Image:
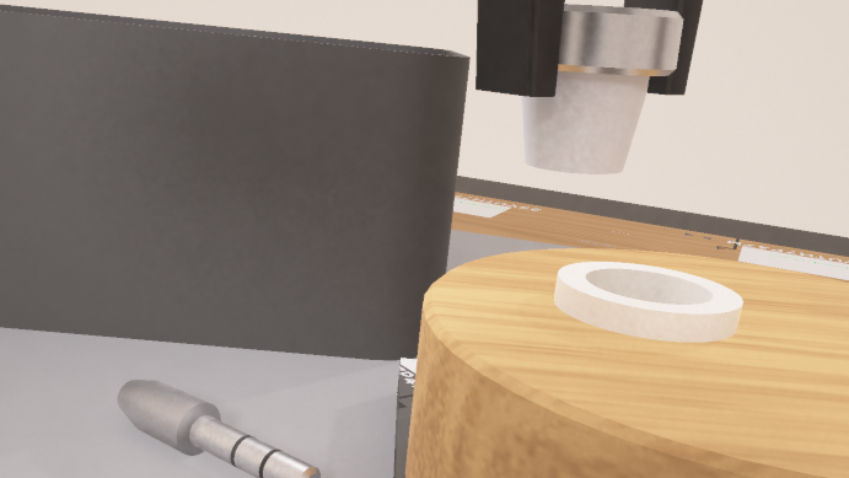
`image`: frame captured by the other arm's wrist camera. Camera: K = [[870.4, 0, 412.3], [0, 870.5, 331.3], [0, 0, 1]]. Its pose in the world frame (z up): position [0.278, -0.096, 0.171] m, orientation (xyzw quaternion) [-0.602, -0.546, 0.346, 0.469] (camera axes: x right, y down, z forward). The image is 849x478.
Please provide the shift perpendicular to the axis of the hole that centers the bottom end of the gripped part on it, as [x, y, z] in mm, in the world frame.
[11.0, 12.2, 0.0]
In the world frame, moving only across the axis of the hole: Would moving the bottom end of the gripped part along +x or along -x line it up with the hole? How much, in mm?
+x, 11 mm
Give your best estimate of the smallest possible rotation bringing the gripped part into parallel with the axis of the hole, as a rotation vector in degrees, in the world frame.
[-2, 0, 0]
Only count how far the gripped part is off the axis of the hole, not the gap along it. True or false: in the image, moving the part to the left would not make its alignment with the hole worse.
False
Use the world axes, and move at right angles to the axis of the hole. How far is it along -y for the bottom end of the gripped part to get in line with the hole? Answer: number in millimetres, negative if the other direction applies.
-12
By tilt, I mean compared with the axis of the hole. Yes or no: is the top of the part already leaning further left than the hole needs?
yes
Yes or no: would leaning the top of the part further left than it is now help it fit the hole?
no
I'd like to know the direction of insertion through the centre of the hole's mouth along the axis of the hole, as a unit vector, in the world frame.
[0.00, 0.00, -1.00]
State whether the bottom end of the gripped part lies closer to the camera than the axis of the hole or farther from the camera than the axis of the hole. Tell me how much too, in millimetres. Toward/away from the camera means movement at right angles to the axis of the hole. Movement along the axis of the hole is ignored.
Farther, 5 mm
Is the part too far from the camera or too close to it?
Too far from the camera, by 5 mm.
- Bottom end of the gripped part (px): (573,166)
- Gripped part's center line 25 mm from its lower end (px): (592,10)
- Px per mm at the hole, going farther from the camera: 1.4
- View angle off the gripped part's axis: 82°
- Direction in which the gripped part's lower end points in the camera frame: [-0.06, 0.94, 0.33]
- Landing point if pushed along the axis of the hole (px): (558,264)
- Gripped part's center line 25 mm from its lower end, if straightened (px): (597,10)
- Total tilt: 2°
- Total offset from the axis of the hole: 16 mm
